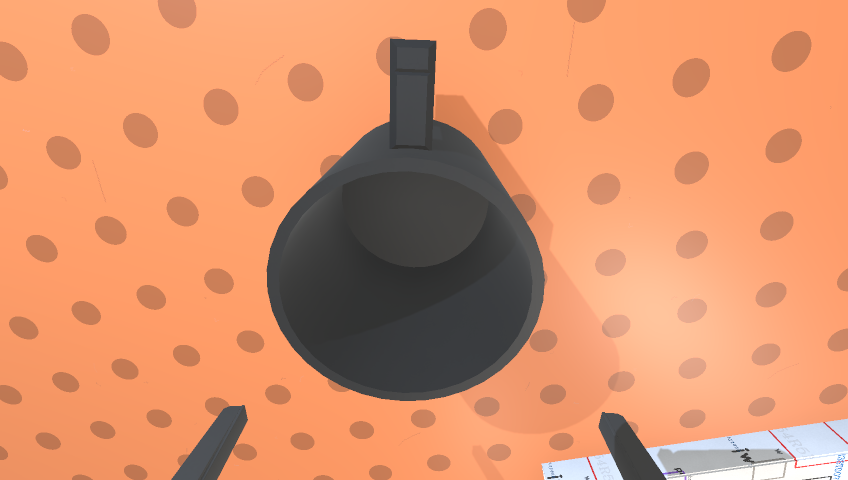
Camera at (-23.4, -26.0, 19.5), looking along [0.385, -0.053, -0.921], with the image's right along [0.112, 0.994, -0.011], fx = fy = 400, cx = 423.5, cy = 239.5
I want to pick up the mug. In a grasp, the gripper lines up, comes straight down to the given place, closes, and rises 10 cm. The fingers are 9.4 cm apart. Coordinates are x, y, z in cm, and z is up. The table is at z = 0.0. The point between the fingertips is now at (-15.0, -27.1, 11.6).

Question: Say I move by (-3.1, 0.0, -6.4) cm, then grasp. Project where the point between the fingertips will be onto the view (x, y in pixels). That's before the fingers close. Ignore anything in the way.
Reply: (415, 222)

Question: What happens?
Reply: It's held firmly, and lifts cleanly.

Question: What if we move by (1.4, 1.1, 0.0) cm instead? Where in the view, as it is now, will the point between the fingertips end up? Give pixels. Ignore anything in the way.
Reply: (466, 449)

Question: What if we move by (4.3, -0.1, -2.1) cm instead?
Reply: (434, 459)
